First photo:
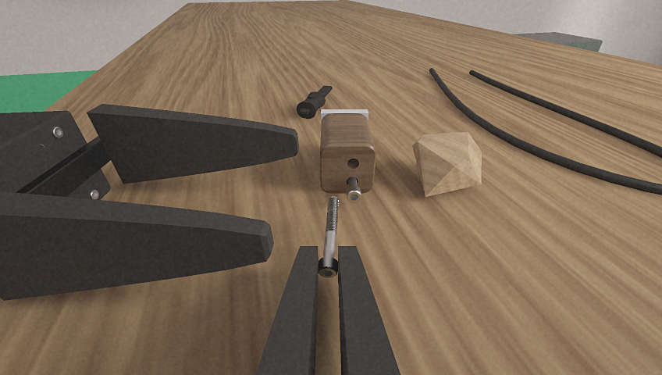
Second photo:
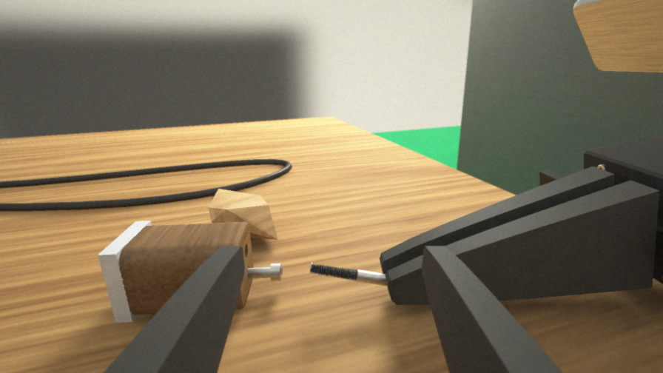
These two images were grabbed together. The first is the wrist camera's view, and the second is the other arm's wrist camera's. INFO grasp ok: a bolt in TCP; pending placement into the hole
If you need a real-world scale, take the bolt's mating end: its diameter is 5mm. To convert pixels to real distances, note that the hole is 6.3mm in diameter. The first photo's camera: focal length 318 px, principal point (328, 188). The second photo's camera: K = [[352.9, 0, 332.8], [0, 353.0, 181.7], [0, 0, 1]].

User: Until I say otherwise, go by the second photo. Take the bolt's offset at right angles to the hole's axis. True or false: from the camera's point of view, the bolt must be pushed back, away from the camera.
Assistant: True
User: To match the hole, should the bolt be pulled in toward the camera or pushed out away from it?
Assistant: Pushed out
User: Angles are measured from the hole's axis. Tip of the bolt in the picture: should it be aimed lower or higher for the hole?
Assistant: lower
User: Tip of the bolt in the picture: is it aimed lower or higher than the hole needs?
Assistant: higher
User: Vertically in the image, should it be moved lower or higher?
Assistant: Higher
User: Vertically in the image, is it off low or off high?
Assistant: Low
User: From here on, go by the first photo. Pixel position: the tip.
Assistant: (333, 199)
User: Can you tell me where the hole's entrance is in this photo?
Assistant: (353, 163)
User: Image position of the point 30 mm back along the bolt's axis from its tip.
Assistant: (329, 254)
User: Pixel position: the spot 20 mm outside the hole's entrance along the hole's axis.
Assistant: (355, 184)
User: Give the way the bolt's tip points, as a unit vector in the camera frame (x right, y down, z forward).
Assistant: [0.07, -0.70, 0.71]
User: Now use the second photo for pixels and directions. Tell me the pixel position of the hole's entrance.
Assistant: (246, 251)
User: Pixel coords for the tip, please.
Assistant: (310, 268)
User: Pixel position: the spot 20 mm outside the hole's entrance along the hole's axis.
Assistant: (291, 249)
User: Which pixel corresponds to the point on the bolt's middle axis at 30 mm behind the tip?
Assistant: (380, 279)
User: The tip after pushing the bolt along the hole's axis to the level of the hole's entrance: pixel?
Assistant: (242, 271)
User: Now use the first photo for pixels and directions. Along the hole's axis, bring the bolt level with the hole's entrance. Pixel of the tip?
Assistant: (333, 169)
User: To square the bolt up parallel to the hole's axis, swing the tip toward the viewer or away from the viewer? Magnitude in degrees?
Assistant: Away, 10°
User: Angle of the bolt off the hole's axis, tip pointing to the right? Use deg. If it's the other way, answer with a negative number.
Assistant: +5
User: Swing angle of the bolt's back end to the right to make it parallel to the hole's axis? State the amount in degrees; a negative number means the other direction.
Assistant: +5
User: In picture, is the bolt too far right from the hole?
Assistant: No
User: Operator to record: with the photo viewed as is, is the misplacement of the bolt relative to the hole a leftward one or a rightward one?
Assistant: Leftward
